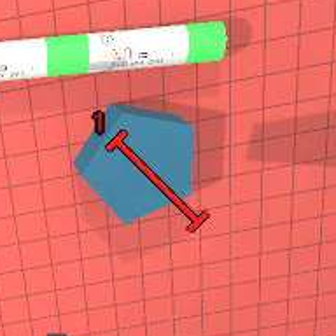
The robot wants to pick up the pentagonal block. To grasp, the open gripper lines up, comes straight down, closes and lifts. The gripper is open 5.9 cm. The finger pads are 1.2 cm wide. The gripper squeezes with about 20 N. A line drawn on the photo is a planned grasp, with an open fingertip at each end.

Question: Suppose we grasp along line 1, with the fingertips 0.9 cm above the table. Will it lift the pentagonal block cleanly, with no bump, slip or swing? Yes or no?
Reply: No
